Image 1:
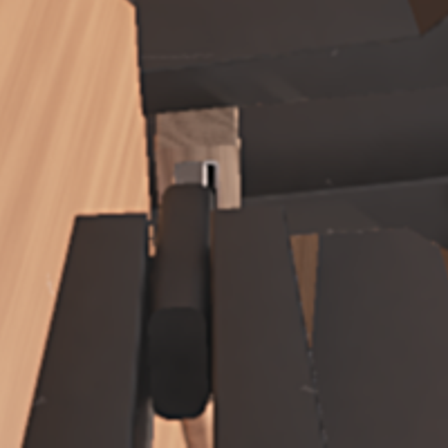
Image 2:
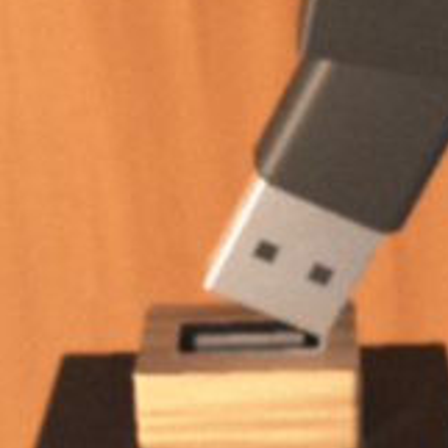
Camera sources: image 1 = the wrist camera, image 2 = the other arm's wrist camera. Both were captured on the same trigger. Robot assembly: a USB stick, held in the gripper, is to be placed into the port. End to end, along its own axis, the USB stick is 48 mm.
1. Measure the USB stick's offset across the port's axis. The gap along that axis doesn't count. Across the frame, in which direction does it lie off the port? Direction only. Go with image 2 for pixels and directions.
right
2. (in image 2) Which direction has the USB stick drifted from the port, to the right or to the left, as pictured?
It has drifted to the right.
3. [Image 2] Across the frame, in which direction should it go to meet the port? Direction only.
left
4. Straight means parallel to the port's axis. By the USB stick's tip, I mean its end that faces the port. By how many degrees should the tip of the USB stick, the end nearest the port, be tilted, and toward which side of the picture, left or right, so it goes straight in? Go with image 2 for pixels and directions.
28° to the right
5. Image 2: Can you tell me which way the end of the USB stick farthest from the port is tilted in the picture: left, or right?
Right
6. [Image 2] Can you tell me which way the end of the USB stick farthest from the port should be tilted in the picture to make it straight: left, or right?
Left
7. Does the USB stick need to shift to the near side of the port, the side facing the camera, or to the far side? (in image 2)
near
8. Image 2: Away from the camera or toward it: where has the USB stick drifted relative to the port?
Away from it
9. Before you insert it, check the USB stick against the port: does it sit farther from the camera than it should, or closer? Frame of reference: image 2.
Farther
